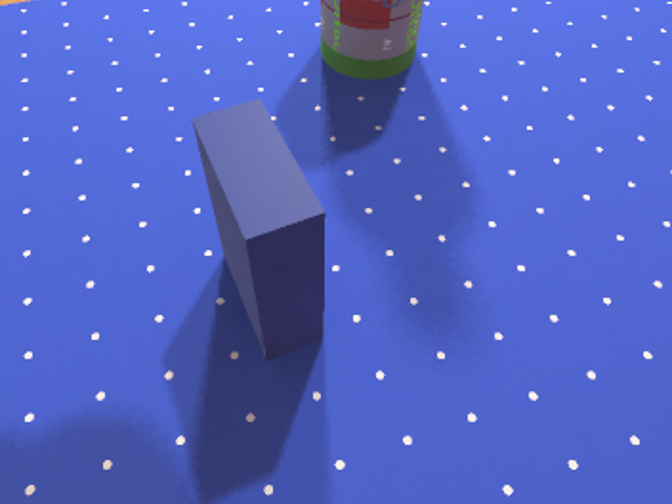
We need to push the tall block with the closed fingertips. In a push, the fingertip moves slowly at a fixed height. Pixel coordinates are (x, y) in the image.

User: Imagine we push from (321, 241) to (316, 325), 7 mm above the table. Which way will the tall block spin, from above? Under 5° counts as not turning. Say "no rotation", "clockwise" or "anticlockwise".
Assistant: clockwise
